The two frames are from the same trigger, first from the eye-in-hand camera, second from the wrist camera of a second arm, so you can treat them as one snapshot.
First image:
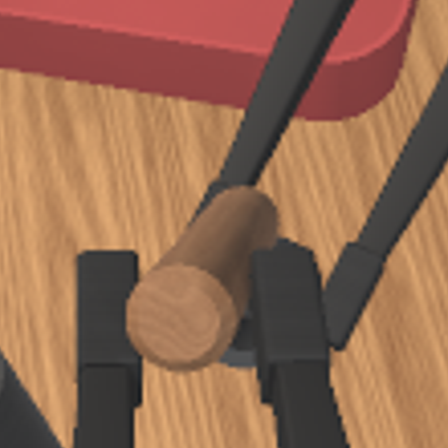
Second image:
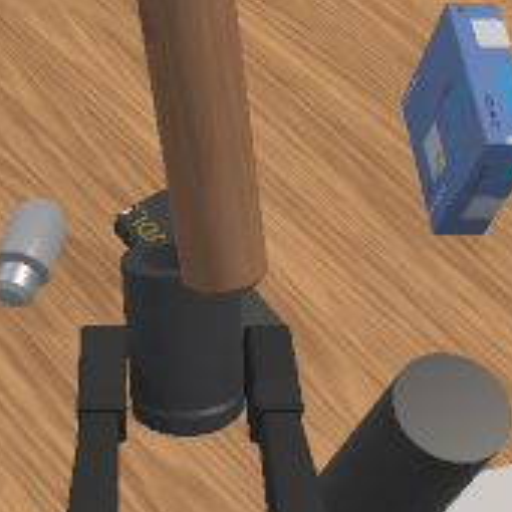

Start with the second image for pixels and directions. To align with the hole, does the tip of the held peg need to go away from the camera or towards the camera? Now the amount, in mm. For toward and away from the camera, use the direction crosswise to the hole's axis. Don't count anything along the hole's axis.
Away, 14 mm
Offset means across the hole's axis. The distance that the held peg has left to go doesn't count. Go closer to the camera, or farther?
Farther.
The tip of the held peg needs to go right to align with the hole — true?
No
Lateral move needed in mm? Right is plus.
-6 mm
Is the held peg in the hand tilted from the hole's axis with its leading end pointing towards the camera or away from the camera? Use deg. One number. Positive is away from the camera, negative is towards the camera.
2.8
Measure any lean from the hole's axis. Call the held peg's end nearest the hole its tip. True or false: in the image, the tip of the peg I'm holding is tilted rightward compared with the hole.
True
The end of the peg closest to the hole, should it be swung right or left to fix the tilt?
It should be swung left.
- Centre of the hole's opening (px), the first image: (241, 314)
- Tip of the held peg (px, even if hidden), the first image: (243, 222)
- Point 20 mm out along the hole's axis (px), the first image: (212, 342)
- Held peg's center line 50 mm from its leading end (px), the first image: (204, 281)
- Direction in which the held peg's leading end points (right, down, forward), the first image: [0.18, -0.18, 0.97]
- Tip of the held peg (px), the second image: (226, 283)
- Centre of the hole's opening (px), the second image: (180, 255)
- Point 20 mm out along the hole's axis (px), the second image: (174, 121)
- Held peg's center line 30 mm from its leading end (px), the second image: (194, 60)
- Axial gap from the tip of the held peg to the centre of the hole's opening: 1 mm
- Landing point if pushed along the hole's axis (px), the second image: (226, 287)
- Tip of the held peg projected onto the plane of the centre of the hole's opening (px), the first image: (244, 221)
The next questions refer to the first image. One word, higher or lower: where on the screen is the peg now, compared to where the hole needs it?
higher
